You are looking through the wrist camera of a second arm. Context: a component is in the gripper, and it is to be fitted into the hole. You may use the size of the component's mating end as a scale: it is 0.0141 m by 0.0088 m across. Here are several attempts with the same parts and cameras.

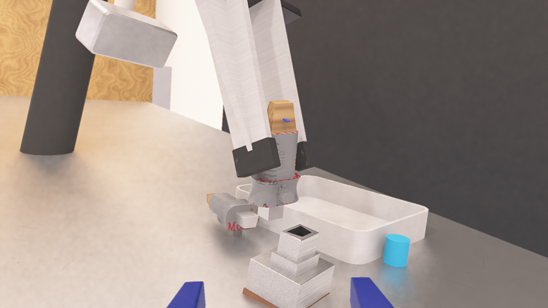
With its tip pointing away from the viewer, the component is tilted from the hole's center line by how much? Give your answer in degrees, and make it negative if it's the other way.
6
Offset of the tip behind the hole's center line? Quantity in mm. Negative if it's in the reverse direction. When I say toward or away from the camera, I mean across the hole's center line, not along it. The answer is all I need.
11.7
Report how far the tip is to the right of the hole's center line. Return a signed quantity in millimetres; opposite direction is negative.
-17.6
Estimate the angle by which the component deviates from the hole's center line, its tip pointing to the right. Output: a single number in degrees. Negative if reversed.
5
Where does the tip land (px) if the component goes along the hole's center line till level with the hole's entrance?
(271, 217)

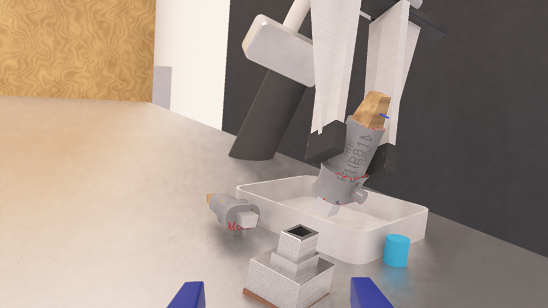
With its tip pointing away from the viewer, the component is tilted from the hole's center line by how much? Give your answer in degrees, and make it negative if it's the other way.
6
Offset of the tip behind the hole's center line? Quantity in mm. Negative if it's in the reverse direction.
-5.4
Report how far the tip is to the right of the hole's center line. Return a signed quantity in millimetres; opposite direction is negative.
11.2
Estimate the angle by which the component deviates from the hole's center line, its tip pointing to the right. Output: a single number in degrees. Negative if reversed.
-12
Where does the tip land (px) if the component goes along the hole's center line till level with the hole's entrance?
(319, 239)

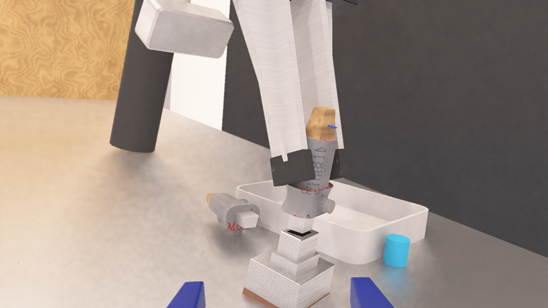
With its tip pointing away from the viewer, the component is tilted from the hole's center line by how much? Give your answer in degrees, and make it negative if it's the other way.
0
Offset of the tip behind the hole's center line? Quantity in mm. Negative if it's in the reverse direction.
0.0
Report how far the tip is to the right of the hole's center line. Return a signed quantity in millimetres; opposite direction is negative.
-0.1
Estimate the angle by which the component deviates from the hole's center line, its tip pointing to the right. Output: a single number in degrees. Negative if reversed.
0
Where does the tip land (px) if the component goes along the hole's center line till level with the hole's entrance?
(300, 231)

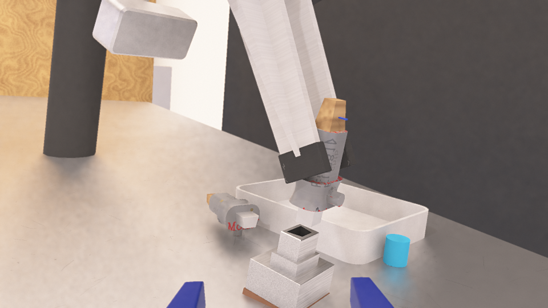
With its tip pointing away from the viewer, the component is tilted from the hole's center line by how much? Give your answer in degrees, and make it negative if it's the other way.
0
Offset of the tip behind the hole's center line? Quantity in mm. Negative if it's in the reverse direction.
-2.2
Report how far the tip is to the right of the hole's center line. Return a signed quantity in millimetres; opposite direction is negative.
3.6
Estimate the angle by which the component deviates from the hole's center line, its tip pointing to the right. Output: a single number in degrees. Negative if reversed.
-1
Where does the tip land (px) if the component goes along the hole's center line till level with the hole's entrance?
(306, 234)

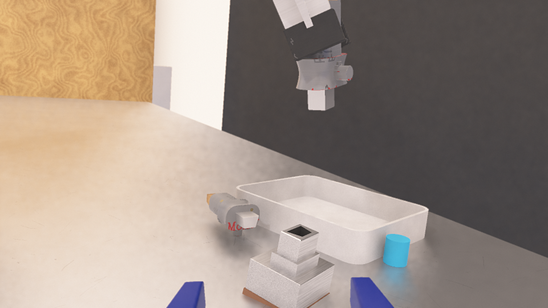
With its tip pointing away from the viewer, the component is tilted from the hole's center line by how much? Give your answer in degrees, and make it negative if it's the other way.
6
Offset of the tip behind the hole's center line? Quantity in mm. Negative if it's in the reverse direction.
0.8
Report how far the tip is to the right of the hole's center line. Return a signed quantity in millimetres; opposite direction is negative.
-1.3
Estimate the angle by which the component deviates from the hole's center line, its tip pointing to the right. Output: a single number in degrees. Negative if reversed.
12
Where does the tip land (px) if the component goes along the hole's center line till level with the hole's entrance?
(298, 230)

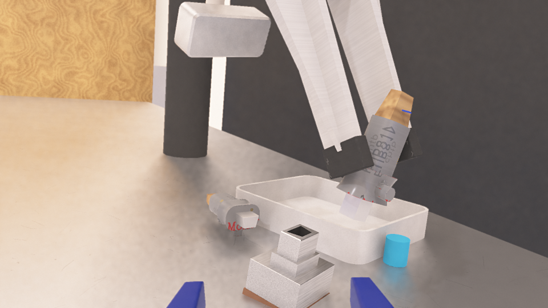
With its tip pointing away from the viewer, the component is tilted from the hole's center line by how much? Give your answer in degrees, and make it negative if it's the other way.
-11
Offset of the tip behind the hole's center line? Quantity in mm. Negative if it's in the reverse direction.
-9.8
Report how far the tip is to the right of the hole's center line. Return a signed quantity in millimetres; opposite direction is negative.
25.8
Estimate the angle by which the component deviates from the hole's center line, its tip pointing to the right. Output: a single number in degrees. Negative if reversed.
-9
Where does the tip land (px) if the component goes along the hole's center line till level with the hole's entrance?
(345, 249)

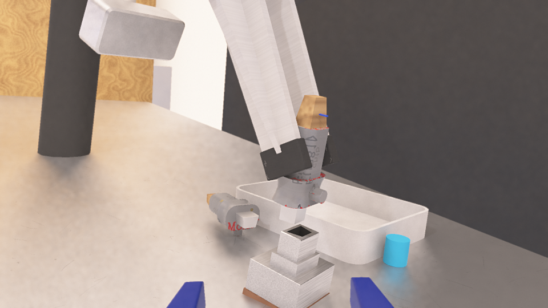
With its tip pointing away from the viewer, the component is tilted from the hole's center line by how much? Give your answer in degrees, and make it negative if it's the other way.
1
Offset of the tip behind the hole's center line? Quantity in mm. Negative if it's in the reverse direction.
-2.8
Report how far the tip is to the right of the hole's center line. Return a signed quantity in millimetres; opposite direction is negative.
-5.4
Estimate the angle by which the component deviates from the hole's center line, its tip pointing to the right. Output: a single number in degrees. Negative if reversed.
0
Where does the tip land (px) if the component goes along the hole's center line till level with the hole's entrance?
(290, 231)

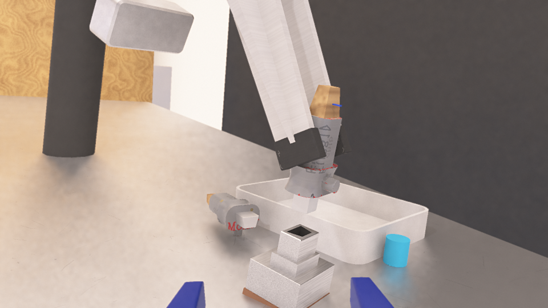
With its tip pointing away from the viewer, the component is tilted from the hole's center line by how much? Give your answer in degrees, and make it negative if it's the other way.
0
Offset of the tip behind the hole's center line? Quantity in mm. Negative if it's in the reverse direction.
0.0
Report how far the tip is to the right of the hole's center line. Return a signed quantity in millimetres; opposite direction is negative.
0.0
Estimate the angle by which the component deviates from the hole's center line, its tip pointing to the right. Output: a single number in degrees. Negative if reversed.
0
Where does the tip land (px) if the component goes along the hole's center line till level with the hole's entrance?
(300, 231)
